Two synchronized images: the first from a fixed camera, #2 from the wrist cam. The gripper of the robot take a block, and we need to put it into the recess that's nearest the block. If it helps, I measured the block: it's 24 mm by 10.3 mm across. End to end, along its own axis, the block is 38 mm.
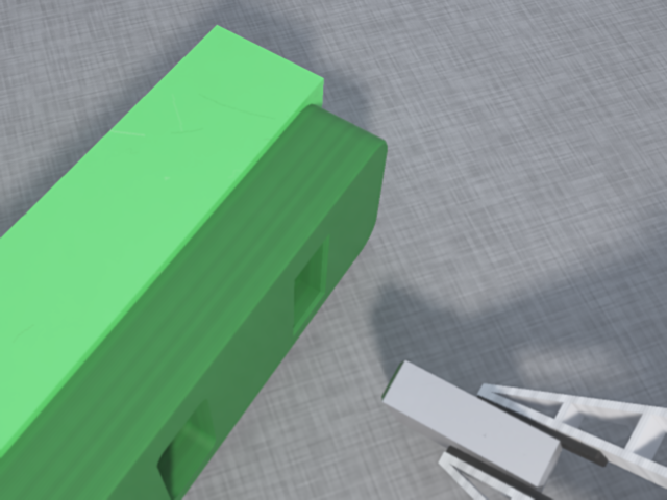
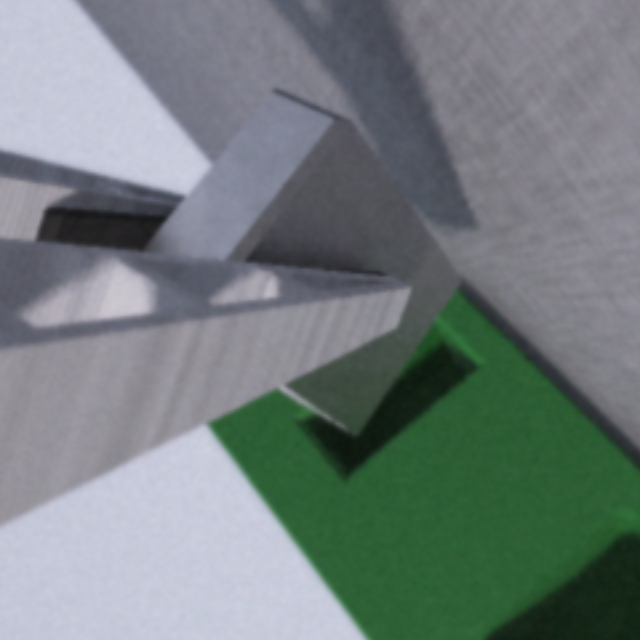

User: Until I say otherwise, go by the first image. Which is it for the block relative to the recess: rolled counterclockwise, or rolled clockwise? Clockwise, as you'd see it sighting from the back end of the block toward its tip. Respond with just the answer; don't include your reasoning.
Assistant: Counterclockwise
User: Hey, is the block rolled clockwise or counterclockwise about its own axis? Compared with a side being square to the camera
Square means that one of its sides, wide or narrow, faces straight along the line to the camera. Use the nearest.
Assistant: Clockwise
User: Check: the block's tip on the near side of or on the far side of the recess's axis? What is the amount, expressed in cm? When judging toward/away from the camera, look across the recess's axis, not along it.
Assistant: Near side, 0.28 cm
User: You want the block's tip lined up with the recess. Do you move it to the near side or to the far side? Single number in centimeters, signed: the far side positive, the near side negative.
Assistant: 0.28
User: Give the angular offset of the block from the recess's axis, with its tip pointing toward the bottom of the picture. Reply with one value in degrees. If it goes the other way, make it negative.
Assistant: 2
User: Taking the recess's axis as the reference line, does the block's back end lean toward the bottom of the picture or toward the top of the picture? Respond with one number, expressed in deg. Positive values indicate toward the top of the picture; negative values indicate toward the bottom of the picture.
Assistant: 2
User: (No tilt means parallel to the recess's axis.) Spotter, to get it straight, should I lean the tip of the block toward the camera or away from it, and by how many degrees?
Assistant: Toward the camera, 6°
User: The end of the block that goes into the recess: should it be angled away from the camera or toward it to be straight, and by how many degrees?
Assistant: Toward the camera, 6°
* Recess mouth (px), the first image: (310, 287)
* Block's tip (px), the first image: (397, 390)
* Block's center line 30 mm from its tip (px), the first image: (516, 454)
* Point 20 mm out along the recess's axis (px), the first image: (381, 327)
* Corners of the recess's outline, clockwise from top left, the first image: (327, 238), (323, 293), (295, 331), (296, 279)
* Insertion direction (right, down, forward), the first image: [-0.85, -0.47, 0.25]
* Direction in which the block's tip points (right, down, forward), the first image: [-0.84, -0.41, 0.34]
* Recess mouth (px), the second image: (390, 390)
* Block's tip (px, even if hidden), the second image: (383, 341)
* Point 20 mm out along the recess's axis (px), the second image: (350, 335)
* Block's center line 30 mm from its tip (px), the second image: (273, 233)
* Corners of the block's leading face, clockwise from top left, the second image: (406, 261), (454, 285), (358, 428), (309, 399)
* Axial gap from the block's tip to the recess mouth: 3.07 cm
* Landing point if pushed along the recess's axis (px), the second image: (439, 427)
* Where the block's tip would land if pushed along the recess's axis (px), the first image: (285, 324)
